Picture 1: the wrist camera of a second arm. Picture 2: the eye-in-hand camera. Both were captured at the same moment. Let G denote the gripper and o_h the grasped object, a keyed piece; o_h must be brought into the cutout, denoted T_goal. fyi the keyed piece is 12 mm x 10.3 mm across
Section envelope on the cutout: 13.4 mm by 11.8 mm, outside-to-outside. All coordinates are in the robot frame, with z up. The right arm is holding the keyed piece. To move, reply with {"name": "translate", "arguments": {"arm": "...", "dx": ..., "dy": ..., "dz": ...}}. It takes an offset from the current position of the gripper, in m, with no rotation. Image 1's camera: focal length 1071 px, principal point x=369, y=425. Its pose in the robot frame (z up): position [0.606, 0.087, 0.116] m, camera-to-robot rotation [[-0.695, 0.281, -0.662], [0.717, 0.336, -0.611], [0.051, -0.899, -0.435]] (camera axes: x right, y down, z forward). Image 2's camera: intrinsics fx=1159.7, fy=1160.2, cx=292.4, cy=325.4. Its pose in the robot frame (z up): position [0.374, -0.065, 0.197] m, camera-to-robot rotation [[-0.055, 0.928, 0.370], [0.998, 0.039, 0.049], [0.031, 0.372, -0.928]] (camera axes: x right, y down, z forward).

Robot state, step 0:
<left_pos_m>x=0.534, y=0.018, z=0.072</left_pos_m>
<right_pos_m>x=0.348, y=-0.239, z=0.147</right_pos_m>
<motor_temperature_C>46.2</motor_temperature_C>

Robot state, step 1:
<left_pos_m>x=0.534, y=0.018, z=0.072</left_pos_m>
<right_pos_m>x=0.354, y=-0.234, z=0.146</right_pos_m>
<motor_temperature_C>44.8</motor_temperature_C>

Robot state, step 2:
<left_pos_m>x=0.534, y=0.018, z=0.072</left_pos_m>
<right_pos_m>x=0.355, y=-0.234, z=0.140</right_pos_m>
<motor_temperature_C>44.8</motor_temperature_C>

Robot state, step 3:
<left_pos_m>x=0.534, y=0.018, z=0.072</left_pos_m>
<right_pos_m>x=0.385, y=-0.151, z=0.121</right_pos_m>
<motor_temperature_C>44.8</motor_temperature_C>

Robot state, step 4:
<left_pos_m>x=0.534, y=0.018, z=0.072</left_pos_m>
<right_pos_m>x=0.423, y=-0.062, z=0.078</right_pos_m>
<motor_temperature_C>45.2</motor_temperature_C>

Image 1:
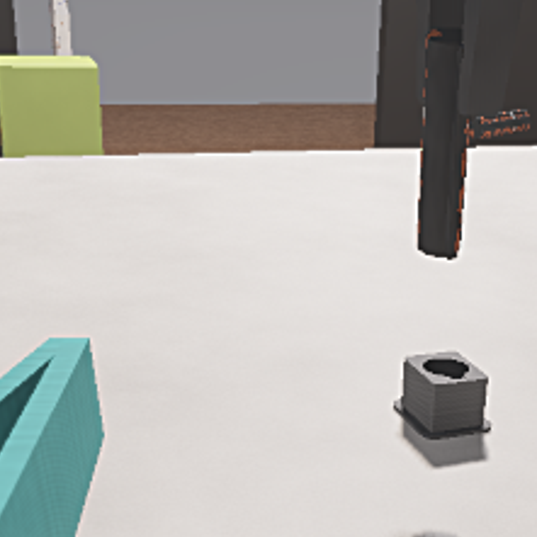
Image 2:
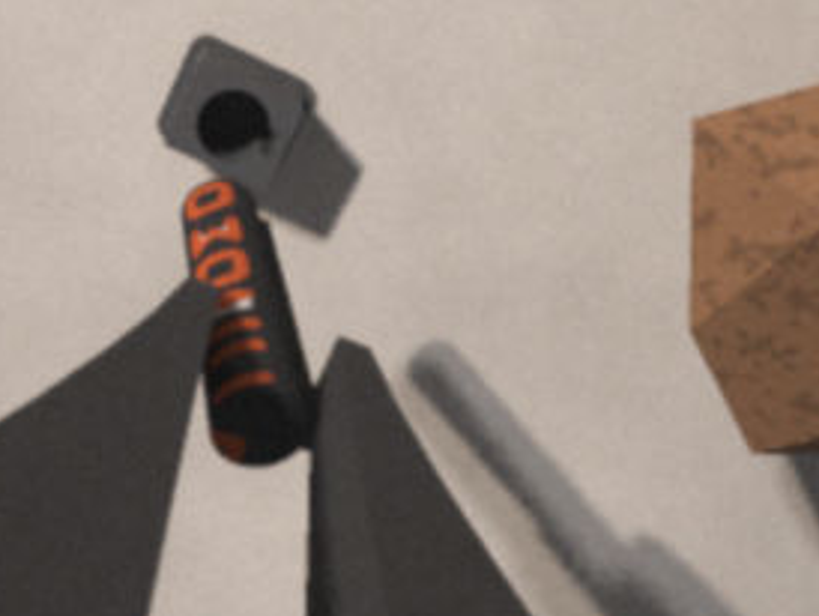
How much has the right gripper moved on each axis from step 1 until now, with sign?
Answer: x=0.069, y=0.172, z=-0.068

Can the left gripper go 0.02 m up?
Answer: {"name": "translate", "arguments": {"arm": "left", "dx": 0.000, "dy": 0.000, "dz": 0.020}}
